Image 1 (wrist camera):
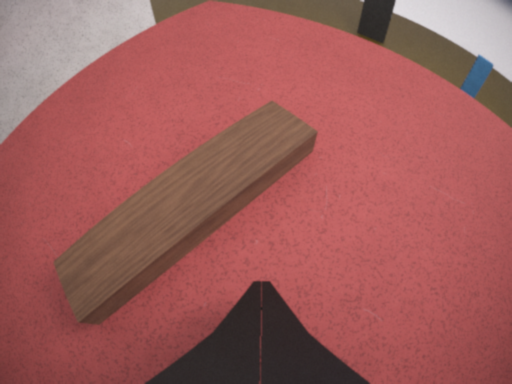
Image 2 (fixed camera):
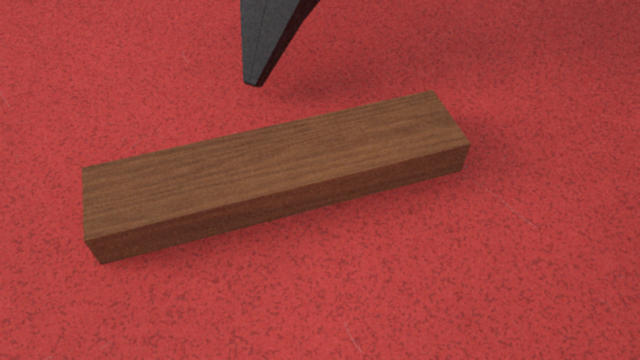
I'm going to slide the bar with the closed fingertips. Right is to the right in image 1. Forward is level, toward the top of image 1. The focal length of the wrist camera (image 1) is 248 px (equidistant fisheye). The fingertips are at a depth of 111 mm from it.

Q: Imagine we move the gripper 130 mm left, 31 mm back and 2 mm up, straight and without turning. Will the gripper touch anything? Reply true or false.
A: true

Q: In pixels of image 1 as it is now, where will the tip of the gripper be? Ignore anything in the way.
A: (43, 314)

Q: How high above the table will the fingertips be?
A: 13 mm

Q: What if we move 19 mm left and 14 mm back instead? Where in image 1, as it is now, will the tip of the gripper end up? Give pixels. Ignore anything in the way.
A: (220, 315)

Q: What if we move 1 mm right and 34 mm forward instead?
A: (263, 223)
